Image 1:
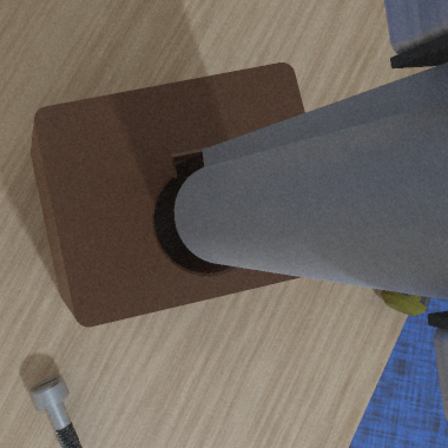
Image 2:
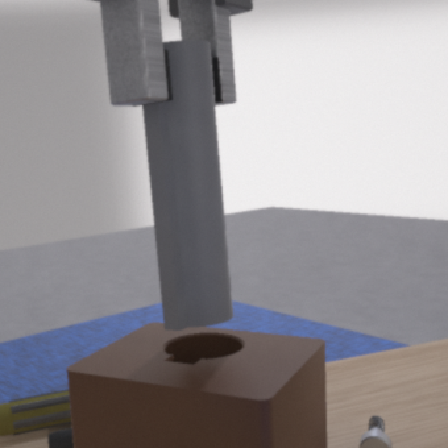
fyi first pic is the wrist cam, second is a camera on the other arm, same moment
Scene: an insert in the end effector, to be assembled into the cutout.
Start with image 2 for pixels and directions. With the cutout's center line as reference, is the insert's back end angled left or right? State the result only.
Left

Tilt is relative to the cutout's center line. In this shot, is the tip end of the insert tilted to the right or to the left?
It's tilted to the right.

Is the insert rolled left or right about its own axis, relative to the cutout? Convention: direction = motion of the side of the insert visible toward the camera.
Left

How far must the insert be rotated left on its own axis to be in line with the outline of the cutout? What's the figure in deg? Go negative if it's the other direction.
-6

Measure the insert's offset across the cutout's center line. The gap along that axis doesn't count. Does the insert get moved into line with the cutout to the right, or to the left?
right

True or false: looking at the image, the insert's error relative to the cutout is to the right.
False

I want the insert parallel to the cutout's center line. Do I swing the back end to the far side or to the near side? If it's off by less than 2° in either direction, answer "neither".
Near side
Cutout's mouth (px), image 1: (206, 219)
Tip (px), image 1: (222, 213)
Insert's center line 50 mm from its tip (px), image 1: (318, 208)
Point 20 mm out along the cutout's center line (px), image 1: (229, 217)
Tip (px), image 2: (198, 318)
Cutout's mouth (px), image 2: (203, 345)
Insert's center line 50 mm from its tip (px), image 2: (188, 202)
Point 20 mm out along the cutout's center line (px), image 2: (201, 300)
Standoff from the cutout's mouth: 12.2 mm
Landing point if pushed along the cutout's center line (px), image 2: (200, 345)
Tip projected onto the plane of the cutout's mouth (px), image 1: (208, 215)

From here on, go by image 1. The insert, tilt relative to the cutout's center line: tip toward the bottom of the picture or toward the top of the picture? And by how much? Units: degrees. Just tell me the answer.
Up, 1°

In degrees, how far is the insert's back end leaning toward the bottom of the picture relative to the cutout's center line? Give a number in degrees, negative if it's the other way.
1

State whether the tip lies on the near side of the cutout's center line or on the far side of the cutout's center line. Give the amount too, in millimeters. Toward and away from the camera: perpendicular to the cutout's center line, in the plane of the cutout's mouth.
Far side, 0.8 mm

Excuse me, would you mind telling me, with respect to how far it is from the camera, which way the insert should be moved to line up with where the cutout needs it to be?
Nearer the camera
